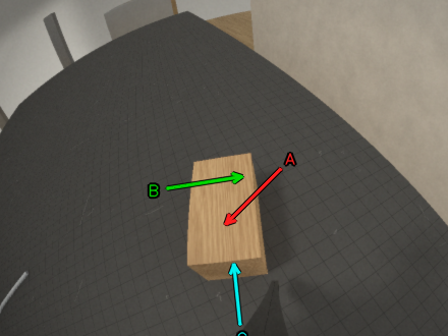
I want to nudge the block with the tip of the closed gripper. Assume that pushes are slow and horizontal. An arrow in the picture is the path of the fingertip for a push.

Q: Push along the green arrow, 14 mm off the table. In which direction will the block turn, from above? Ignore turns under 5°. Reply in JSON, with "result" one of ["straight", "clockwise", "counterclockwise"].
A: {"result": "clockwise"}
